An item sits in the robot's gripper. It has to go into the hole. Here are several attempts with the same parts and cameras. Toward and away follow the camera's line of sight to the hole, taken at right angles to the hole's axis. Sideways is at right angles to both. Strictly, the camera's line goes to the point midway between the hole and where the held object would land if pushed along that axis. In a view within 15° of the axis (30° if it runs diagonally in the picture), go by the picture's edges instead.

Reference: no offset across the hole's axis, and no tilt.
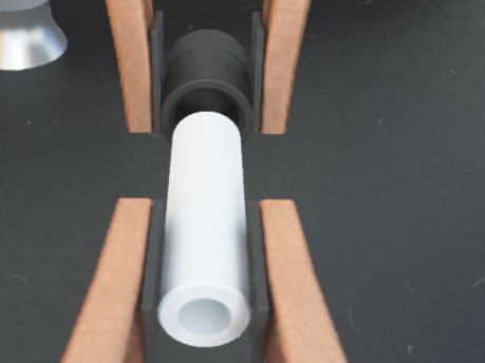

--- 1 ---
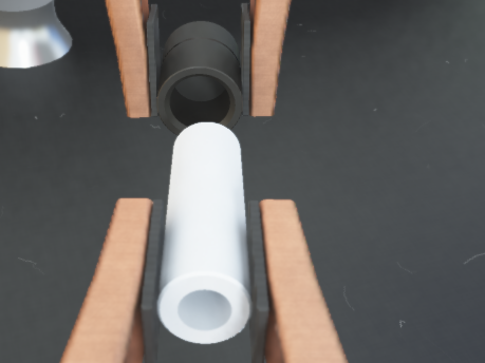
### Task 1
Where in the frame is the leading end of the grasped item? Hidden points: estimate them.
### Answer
[206, 152]

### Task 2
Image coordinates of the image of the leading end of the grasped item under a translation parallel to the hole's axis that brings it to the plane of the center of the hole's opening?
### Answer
[207, 104]

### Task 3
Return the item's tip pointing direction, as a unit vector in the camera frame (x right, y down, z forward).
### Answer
[0.01, -0.48, 0.88]

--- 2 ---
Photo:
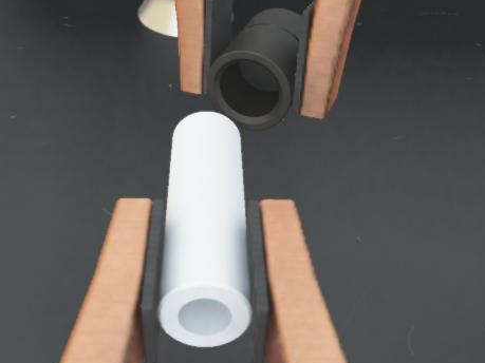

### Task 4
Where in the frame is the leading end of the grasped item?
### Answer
[206, 140]

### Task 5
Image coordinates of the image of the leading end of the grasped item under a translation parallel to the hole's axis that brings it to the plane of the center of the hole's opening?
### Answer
[237, 98]

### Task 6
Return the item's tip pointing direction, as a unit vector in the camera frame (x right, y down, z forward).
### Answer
[0.01, -0.56, 0.83]

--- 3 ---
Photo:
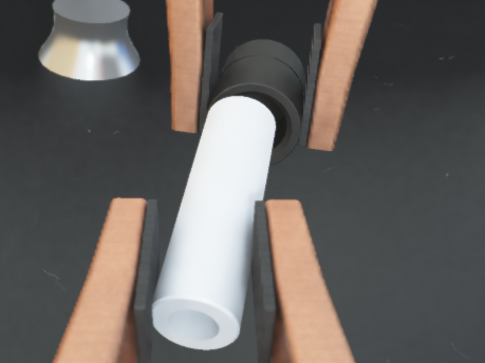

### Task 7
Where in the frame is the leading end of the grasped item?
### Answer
[241, 123]

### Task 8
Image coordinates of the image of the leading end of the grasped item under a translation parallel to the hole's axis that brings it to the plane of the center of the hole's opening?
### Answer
[243, 113]

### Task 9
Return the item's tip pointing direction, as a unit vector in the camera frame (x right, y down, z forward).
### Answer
[0.19, -0.66, 0.72]

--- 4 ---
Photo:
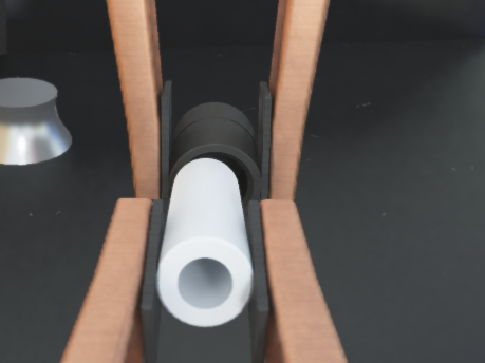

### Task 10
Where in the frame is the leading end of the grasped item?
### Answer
[205, 190]

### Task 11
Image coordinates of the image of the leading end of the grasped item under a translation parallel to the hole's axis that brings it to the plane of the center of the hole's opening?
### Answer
[205, 186]

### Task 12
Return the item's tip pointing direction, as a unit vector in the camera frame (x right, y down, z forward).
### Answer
[0.01, -0.22, 0.97]

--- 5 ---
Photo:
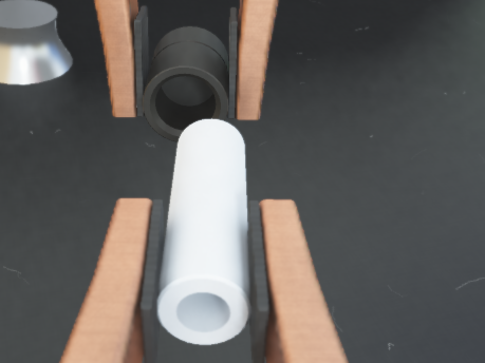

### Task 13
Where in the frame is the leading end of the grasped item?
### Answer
[211, 148]

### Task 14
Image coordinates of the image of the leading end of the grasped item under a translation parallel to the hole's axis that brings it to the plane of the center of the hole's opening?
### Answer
[212, 107]

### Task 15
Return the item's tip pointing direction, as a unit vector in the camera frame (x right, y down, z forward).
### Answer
[0.03, -0.51, 0.86]
